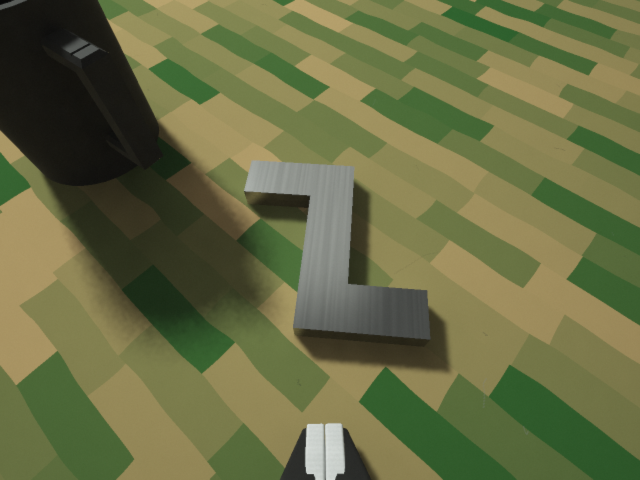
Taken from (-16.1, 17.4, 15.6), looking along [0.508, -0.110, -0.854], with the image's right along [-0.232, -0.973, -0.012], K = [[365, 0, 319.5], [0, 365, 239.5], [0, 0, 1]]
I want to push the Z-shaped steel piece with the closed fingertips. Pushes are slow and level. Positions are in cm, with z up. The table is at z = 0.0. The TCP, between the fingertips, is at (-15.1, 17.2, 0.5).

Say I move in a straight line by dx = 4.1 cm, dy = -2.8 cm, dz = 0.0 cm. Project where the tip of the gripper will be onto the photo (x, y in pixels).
(365, 308)

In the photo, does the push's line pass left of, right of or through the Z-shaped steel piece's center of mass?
Right of it

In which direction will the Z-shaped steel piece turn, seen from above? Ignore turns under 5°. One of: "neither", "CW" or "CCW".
CCW

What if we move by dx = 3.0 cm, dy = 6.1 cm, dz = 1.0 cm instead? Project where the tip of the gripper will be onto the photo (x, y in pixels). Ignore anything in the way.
(143, 383)

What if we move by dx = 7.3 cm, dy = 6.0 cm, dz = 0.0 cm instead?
(155, 288)

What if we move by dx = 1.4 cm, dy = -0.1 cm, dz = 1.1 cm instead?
(317, 385)

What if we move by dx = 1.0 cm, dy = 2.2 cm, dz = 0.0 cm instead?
(261, 415)

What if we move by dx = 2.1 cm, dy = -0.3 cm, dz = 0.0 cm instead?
(320, 370)
